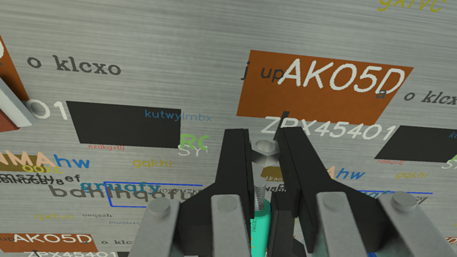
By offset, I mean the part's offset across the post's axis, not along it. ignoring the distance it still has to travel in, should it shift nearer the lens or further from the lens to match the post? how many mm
further from the lens, 4.7 mm
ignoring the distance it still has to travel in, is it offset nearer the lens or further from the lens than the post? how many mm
nearer the lens, 4.7 mm
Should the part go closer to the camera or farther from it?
Farther
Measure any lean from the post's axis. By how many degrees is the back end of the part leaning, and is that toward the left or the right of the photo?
6°, toward the right.
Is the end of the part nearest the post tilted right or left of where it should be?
left
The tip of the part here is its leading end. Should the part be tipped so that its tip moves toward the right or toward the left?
Its tip should move toward the right.
